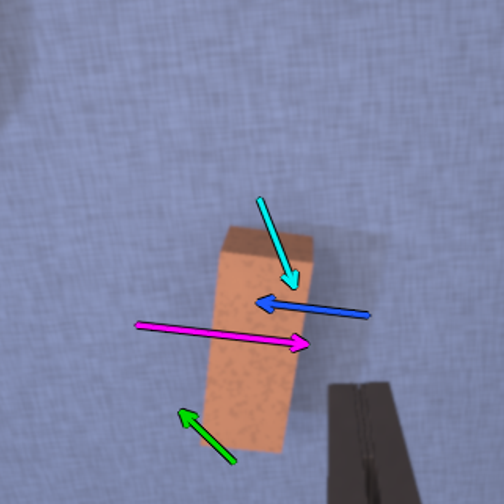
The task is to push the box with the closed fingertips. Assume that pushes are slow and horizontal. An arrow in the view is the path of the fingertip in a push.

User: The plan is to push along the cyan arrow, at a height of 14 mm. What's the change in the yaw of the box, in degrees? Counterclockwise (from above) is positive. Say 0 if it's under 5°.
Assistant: -12
